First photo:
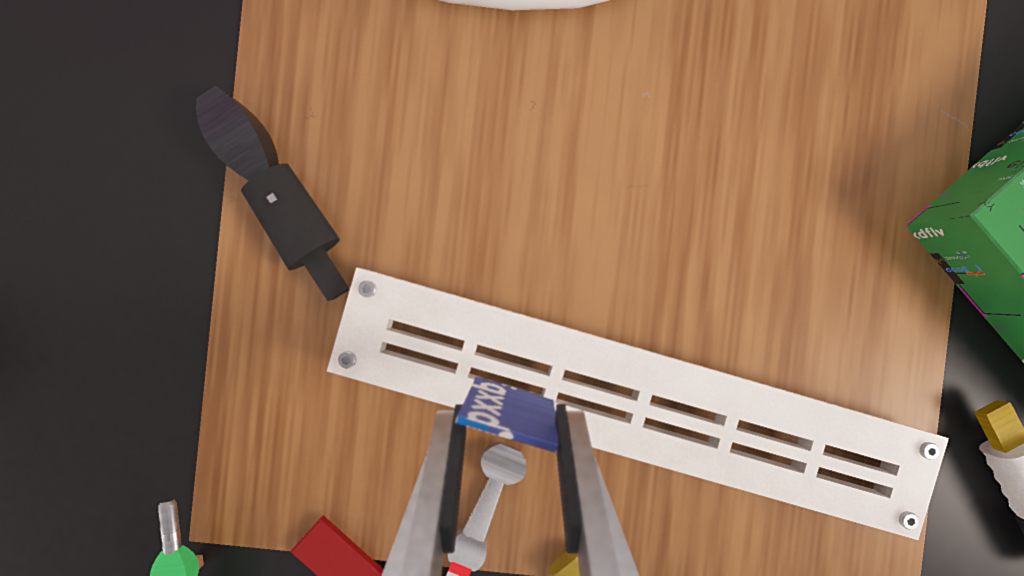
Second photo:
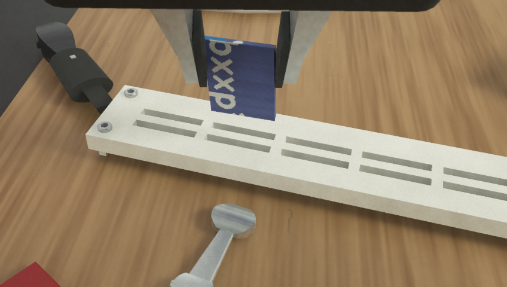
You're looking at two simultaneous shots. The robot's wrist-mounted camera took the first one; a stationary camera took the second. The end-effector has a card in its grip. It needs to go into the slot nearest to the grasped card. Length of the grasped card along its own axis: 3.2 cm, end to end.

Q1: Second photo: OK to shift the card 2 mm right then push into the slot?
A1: Not yet. That move goes the wrong way. Swing the card's rear end 4° right and 5° away from the camera, pivoting on its leading end. Shift the card 2 mm left. Then push it straight in.
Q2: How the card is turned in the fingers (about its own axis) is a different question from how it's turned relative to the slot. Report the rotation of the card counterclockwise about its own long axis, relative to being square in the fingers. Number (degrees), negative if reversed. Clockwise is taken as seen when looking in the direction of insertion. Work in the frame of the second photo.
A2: -16
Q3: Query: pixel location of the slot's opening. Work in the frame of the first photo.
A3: [506, 383]
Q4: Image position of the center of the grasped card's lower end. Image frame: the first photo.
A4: [513, 391]
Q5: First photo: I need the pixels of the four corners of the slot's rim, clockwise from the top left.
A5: [470, 366], [546, 388], [543, 399], [467, 377]
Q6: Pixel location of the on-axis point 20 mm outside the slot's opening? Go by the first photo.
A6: [507, 397]
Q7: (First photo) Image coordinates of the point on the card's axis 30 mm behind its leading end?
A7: [507, 430]
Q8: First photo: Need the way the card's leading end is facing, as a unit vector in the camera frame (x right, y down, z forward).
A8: [0.06, -0.10, 0.99]
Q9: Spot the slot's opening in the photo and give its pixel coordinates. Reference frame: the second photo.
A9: [237, 143]
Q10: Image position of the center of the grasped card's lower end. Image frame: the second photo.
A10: [243, 114]
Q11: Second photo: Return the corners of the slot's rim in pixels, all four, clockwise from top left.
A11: [207, 133], [271, 146], [269, 152], [203, 139]
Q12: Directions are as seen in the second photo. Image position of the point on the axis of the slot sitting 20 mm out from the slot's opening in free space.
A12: [238, 100]
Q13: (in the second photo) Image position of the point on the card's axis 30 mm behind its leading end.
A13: [238, 46]
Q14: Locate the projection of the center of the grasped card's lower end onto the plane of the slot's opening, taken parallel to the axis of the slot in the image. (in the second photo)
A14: [242, 142]
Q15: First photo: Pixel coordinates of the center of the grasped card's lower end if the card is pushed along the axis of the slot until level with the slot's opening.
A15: [513, 382]
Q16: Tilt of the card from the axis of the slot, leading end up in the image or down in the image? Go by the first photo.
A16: Up
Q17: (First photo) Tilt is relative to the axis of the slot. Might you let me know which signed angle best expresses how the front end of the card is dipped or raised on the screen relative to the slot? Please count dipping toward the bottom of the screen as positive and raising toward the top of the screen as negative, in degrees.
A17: -5°
